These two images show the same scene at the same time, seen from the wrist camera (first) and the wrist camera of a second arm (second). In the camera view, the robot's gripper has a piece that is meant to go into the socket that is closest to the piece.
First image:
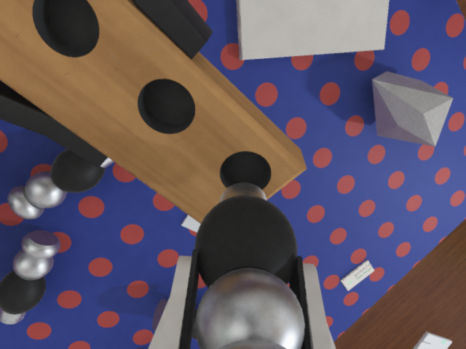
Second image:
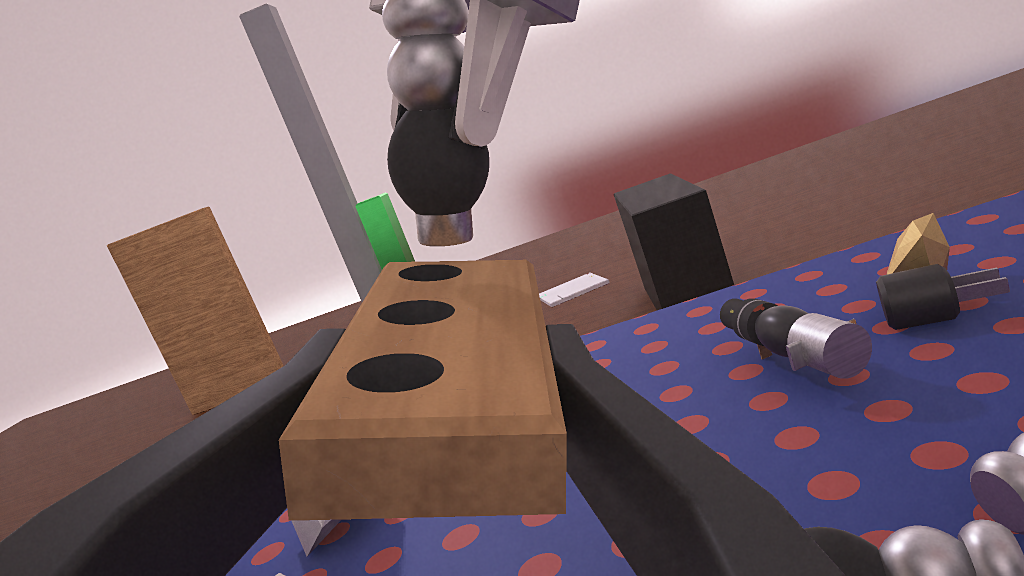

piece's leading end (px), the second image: (445, 240)
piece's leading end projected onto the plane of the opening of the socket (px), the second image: (447, 269)
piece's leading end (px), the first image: (243, 201)
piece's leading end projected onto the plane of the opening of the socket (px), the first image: (243, 187)
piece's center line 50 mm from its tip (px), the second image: (428, 40)
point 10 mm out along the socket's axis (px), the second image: (428, 235)
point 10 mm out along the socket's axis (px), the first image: (245, 191)

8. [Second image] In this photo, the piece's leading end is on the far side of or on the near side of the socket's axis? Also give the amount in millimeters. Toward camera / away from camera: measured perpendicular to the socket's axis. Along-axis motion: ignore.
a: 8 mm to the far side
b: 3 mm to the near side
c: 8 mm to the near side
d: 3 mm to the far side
d

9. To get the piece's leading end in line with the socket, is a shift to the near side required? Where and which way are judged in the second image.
yes
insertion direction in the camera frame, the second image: [0.01, 0.96, 0.29]
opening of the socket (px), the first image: (245, 174)
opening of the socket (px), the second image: (430, 272)

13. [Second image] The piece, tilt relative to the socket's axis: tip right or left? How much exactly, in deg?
right, 3°

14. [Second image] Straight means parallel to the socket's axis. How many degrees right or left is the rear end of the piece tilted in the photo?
3° left.
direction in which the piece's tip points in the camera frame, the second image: [0.06, 0.96, 0.29]
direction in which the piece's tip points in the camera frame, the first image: [0.00, -0.50, 0.87]
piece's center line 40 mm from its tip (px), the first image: (248, 312)

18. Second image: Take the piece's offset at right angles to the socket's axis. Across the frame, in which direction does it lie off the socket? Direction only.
right

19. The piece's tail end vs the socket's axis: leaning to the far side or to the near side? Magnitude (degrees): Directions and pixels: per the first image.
near side, 2°

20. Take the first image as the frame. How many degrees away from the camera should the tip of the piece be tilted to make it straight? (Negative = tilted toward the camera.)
-2°

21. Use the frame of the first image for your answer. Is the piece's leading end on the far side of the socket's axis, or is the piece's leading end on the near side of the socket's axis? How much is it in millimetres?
far side, 5 mm

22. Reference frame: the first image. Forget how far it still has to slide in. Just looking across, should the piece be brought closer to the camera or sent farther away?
closer

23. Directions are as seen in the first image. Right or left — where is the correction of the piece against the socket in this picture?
Right
